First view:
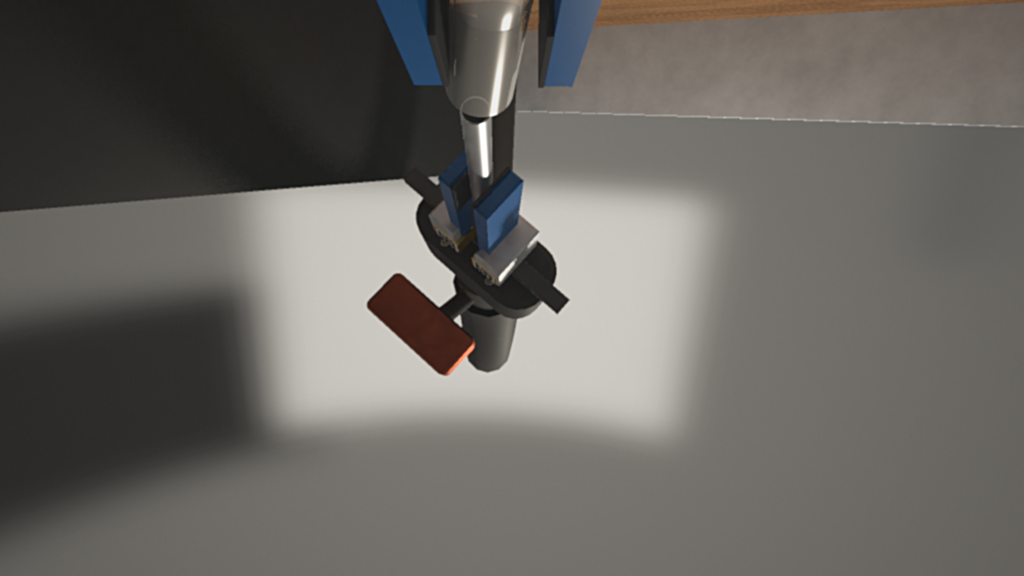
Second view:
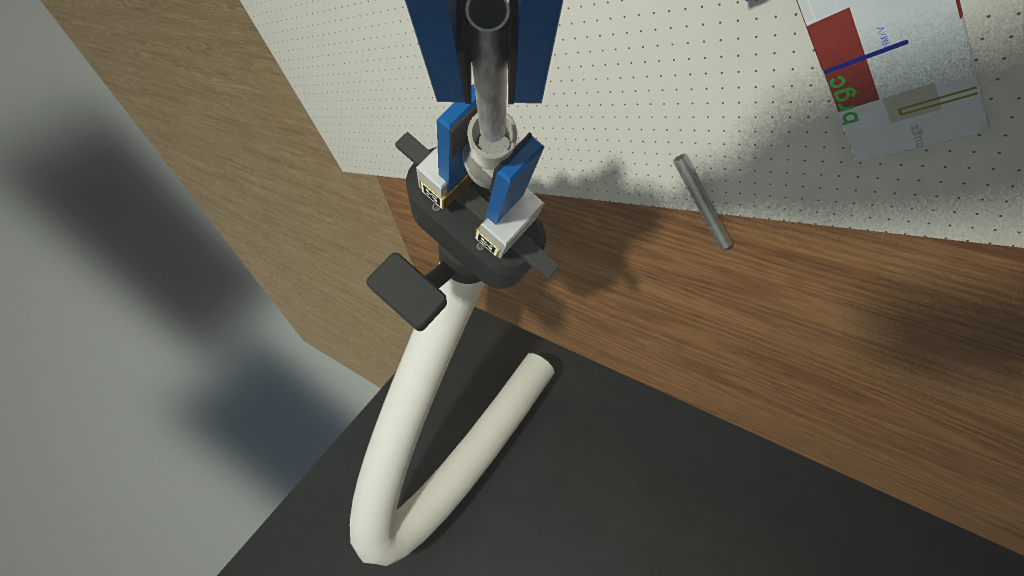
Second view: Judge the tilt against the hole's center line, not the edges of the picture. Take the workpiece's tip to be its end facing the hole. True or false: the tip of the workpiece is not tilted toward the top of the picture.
True
